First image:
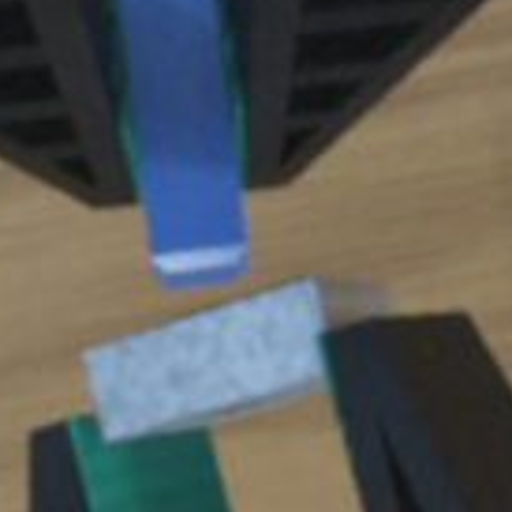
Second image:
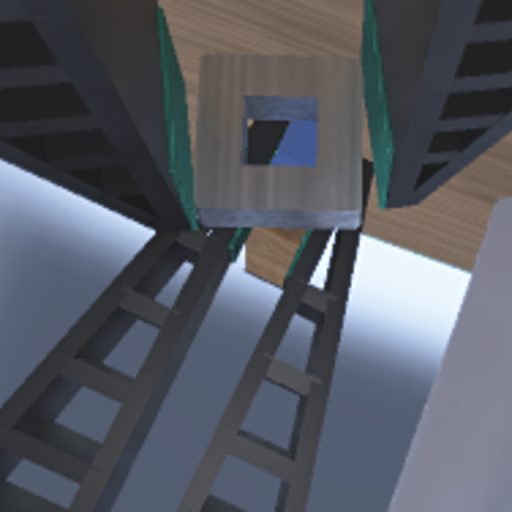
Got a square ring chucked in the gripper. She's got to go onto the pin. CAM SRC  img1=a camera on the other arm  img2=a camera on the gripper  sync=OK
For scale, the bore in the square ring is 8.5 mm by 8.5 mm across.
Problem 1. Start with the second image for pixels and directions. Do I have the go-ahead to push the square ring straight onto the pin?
Not yet. Tilt the square ring's back end 4.4 degrees right and 8.8 degrees down in the image, pivoting on its leading end. Twist it 24.1 degrees clockwise, as seen from its back end. Shift the square ring 4 mm right and 2 mm up in the image. Then push it straight on.
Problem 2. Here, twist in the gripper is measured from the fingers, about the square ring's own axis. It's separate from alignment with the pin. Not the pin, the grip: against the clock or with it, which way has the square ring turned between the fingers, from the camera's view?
with
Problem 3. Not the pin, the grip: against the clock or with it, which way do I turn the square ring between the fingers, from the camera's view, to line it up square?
against
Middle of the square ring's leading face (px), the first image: (241, 314)
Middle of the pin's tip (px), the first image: (202, 276)
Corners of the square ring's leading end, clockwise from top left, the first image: (76, 351), (311, 273), (390, 281), (185, 348)
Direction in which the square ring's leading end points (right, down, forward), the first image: [-0.27, -0.95, 0.14]
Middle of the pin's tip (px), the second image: (313, 144)
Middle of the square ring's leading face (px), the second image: (282, 153)
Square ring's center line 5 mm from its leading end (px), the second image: (280, 136)
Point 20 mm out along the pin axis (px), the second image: (324, 100)
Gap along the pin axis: 4 mm
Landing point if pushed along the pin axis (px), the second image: (281, 161)
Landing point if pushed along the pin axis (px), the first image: (234, 260)
